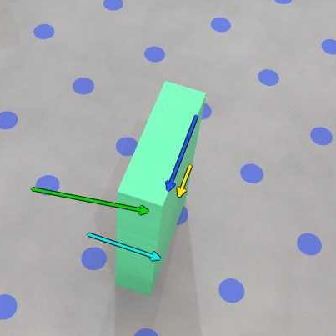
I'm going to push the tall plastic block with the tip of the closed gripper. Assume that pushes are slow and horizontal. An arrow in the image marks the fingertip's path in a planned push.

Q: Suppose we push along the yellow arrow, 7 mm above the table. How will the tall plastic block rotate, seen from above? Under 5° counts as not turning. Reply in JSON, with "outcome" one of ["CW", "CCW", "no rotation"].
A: {"outcome": "no rotation"}
